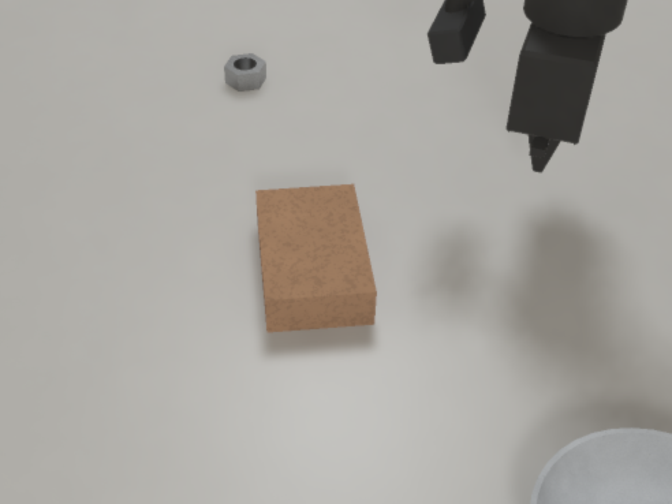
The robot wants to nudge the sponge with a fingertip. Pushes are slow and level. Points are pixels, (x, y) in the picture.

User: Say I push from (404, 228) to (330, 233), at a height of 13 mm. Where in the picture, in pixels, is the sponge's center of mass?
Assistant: (312, 254)

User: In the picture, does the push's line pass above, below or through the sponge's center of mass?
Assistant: Above it

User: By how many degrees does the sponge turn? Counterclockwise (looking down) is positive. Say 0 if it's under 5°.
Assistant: 18
